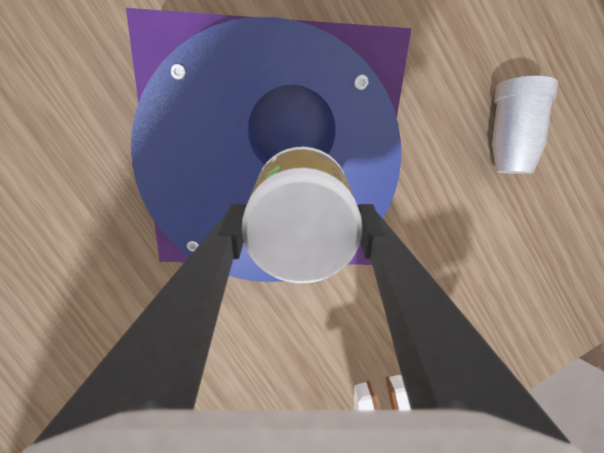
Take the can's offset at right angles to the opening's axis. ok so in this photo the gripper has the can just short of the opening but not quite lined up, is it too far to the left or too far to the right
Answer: too far to the right
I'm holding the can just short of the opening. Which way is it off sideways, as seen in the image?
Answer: Right.
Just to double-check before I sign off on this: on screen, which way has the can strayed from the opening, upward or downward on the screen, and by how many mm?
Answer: Downward, 18.9 mm
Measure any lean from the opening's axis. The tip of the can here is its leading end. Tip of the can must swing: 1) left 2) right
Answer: 1
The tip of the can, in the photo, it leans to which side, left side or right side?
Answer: right
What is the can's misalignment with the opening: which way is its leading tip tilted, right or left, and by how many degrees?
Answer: Right, 4 degrees
